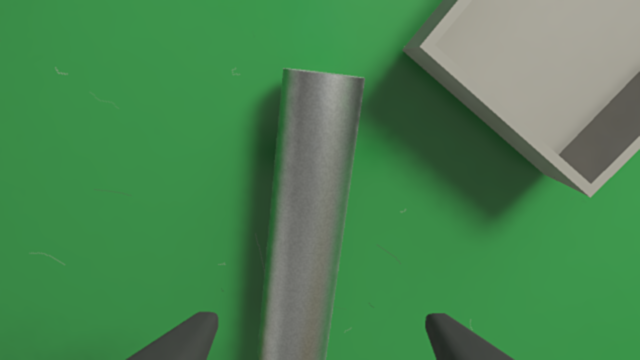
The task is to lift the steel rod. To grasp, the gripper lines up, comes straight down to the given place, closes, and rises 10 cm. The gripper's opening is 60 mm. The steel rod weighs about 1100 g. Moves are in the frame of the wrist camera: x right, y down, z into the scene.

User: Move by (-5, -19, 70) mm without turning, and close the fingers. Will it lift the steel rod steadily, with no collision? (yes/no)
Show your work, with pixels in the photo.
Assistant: Open fingertips: (242, 227) and (375, 228)
Their height above the table: 28 mm
Way in: clear.
The fingers overlap it by 7 mm from their tips.
They meet a corner or a slope.
That's too steep for friction to hold.
Answer: no

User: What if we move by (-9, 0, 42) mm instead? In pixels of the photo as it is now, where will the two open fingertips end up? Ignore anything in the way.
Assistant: (221, 285) and (376, 286)

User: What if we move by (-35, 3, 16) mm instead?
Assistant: (123, 315) and (306, 316)

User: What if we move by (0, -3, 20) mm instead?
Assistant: (232, 292) and (410, 293)

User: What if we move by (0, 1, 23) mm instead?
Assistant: (234, 301) and (408, 302)

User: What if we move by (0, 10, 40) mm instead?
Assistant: (242, 313) and (399, 314)

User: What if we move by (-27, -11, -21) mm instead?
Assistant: (87, 301) and (334, 303)
